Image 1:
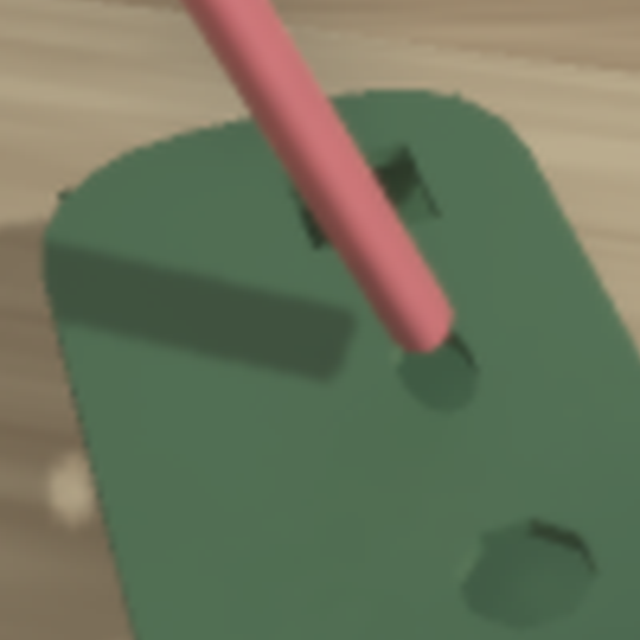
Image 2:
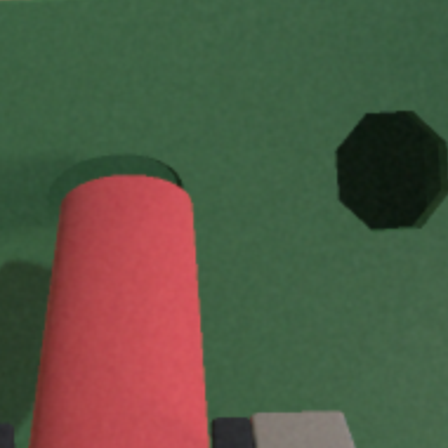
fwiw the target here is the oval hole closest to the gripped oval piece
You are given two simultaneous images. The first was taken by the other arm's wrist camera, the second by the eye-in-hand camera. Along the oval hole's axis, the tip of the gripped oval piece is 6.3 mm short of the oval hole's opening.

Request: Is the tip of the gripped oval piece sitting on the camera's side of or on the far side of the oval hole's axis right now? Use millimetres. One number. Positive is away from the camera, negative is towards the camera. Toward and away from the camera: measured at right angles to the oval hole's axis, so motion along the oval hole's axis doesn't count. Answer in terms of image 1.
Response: 0.2
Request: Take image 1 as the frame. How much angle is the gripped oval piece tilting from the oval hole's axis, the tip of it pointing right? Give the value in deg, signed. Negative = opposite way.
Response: 19
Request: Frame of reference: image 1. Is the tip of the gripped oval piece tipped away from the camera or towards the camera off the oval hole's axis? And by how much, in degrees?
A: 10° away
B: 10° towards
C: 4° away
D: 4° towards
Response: B
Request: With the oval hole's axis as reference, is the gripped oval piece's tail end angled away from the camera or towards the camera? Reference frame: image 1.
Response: Away
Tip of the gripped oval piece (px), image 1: (417, 317)
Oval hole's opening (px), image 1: (435, 365)
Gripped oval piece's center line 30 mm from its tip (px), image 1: (260, 58)
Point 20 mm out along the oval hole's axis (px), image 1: (411, 207)
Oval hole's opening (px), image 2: (116, 193)
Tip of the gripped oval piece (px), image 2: (126, 207)
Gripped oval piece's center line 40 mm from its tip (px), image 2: (119, 423)
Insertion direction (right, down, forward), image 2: [-0.21, 0.08, 0.97]
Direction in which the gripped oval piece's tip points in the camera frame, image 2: [0.01, -0.22, 0.98]
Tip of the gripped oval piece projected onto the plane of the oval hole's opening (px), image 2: (112, 203)
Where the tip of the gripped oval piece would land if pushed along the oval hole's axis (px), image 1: (425, 365)
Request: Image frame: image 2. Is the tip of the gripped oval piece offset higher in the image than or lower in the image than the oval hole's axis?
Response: Lower
